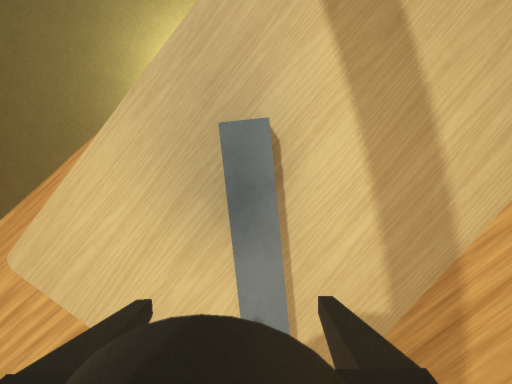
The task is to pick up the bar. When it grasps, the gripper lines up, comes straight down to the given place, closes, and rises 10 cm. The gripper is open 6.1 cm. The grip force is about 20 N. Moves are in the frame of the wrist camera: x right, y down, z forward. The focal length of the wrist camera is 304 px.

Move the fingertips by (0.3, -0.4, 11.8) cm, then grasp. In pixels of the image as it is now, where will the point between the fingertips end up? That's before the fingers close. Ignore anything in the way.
(250, 242)

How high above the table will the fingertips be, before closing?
3.4 cm

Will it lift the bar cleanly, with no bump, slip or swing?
No.
